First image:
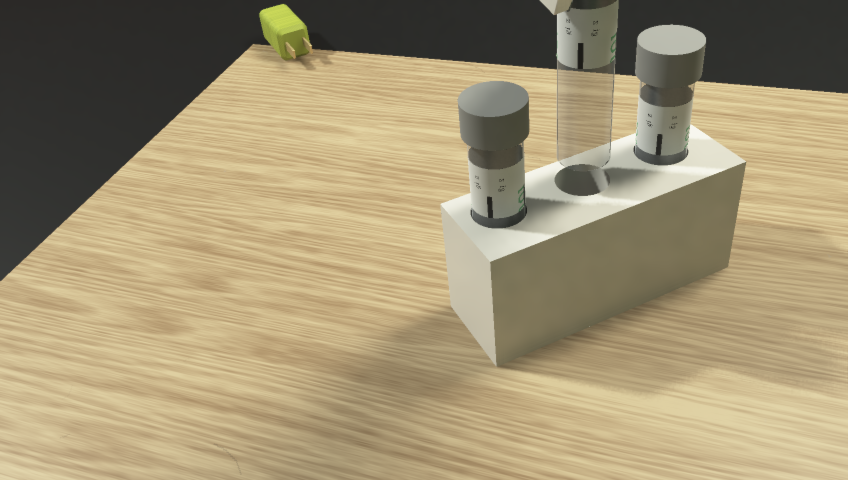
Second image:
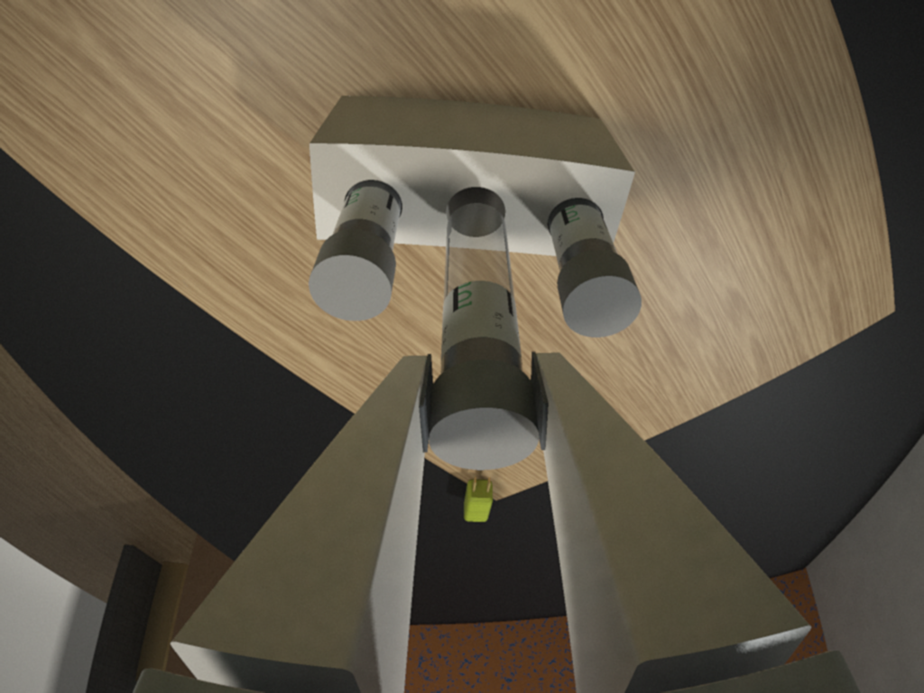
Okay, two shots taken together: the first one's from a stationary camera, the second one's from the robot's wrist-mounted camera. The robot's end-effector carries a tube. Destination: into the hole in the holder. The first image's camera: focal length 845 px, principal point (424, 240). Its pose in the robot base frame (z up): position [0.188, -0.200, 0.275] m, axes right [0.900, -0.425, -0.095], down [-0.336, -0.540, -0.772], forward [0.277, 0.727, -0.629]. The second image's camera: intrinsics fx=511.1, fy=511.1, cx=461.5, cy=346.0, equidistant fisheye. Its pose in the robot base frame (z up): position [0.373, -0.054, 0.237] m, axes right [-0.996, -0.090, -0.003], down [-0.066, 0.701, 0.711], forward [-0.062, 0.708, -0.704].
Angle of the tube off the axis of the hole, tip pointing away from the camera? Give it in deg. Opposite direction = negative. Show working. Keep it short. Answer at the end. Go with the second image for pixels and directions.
Tip at (476, 227)
50 mm back along its center line: (479, 314)
If it were straight, that would be at (479, 314)
The difference has a component of 0.3 px nearer to the camera
At about 2.46 px/mm, that's 0.3 / 2.46 = 0.1 mm
Its back end leans asin(0.1 / 50) = 0° that way
Final answer: 0

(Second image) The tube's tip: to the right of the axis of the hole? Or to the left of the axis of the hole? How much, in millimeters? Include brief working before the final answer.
Tip at (476, 227), hole at (475, 212)
Gap along the axis ≈ 11.4 mm
Pushed straight in, it lands at (475, 212)
Its miss has a component of 0.2 px to the left
Scale that way ≈ 2.52 px/mm
Offset = 0.2 / 2.52 = 0.1 mm
Final answer: left, 0.1 mm
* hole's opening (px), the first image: (582, 179)
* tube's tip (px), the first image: (583, 157)
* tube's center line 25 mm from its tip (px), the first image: (584, 106)
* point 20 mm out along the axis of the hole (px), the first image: (583, 140)
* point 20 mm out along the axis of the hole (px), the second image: (476, 240)
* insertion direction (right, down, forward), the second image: [0.00, -0.71, 0.70]
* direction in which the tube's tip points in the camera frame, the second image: [0.00, -0.71, 0.71]
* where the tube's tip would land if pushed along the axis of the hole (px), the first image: (582, 179)

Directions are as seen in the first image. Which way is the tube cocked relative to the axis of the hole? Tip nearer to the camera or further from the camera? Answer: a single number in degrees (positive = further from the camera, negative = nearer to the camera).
0
